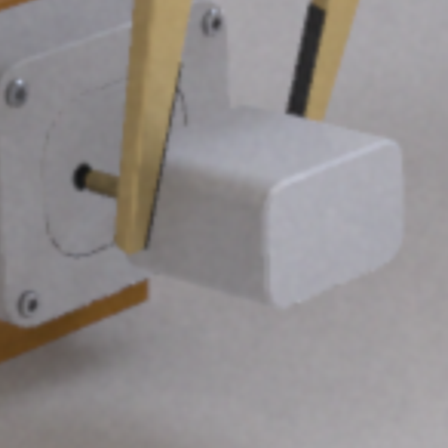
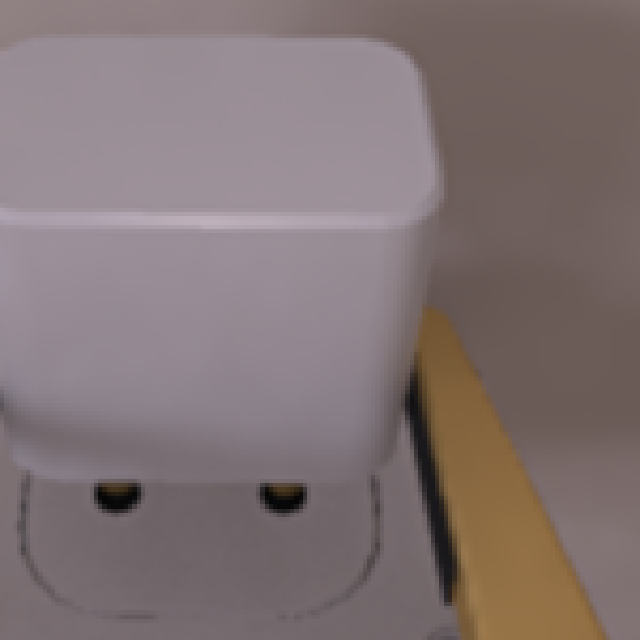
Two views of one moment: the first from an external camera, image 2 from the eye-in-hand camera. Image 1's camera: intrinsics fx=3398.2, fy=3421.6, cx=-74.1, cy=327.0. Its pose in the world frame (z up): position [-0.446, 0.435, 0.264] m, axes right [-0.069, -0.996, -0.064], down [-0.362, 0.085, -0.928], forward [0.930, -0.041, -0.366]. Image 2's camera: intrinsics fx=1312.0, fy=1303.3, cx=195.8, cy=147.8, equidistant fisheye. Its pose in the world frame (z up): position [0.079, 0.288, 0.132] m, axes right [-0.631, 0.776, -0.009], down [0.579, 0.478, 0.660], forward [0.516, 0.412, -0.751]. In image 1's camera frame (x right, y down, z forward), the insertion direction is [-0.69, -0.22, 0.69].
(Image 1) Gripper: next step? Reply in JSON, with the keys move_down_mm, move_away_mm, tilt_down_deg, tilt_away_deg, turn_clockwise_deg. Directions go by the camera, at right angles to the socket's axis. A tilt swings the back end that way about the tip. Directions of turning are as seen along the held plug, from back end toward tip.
{"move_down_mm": -0.2, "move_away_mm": 0.0, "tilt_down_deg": 0, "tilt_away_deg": 0, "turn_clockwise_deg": 0}
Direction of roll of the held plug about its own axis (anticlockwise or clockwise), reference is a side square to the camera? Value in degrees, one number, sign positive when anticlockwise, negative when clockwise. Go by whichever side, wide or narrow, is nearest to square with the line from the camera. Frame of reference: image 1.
26
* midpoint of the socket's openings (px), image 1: [116, 163]
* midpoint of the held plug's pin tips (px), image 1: [125, 167]
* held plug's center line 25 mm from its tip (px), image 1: [221, 193]
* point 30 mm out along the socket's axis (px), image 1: [231, 194]
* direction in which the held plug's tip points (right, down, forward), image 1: [-0.68, -0.23, 0.70]
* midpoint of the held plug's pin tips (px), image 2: [201, 480]
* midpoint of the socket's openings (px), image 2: [200, 494]
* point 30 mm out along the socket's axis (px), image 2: [199, 325]
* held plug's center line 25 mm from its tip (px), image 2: [202, 339]
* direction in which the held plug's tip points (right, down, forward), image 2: [0.00, 0.75, 0.66]
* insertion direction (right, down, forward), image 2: [0.01, 0.75, 0.66]
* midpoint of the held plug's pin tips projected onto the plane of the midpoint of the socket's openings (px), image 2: [201, 492]
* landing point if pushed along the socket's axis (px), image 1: [116, 164]
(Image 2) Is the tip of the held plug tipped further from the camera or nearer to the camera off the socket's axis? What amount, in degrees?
0°
